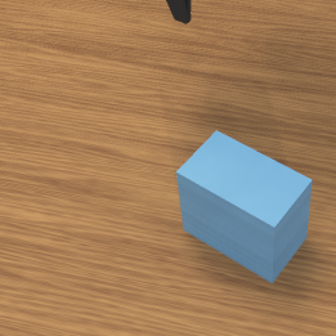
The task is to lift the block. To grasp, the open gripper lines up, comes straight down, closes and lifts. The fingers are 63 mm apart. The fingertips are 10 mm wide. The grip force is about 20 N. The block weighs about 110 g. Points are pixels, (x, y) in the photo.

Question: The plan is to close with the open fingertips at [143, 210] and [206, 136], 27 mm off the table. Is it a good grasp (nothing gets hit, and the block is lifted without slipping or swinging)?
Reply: No.
